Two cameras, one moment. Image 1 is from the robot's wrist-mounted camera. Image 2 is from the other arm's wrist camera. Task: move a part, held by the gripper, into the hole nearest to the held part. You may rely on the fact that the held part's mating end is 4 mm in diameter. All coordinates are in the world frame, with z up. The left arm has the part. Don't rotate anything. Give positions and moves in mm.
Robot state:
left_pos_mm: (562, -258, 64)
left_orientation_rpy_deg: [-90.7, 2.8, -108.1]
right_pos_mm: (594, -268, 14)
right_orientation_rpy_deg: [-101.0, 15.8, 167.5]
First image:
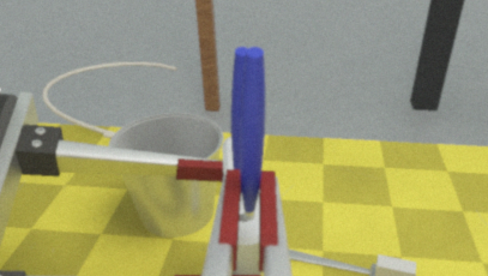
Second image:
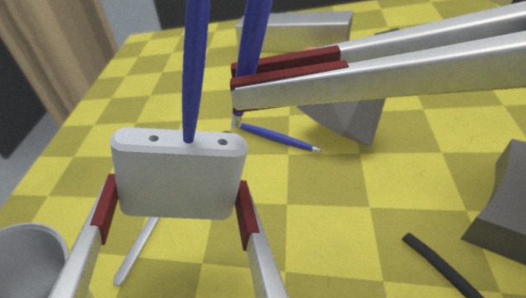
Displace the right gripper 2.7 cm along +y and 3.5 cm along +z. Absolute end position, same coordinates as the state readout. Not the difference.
(594, -241, 49)
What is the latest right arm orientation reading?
[-101.0, 15.8, 167.5]
